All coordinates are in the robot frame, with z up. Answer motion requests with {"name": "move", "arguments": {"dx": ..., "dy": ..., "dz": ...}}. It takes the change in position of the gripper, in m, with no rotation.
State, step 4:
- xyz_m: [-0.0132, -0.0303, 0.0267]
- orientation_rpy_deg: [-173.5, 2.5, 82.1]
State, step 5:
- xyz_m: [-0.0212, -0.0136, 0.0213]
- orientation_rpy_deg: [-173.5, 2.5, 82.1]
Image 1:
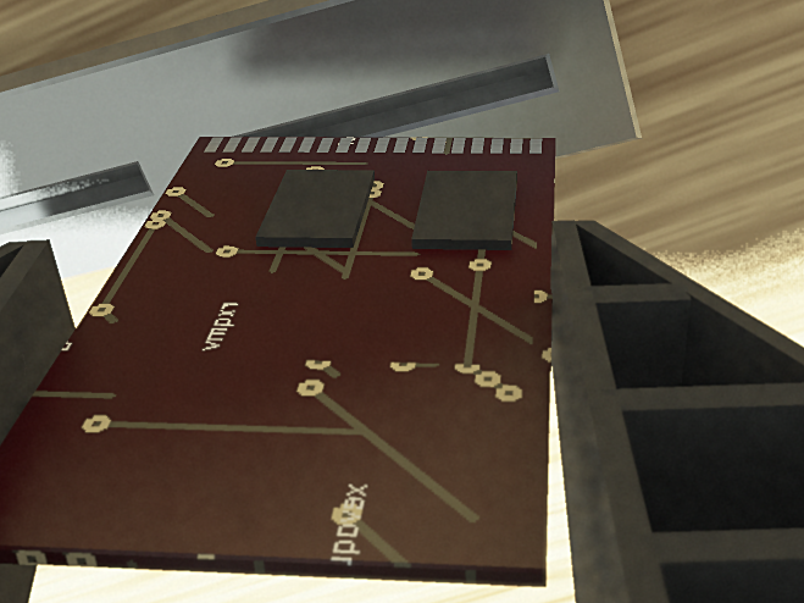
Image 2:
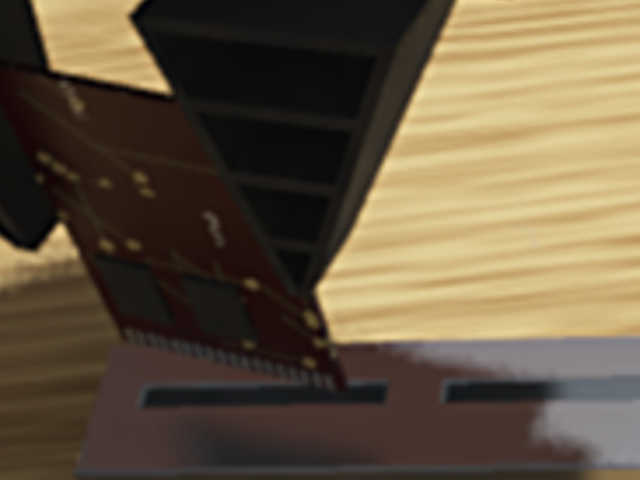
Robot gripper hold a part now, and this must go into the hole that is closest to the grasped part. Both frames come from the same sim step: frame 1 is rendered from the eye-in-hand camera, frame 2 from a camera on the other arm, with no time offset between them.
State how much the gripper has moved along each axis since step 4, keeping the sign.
[-0.0080, 0.0167, -0.0054]

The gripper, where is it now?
[-0.0212, -0.0136, 0.0213]

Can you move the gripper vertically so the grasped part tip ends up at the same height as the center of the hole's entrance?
{"name": "move", "arguments": {"dx": 0.0000, "dy": 0.0000, "dz": -0.0109}}
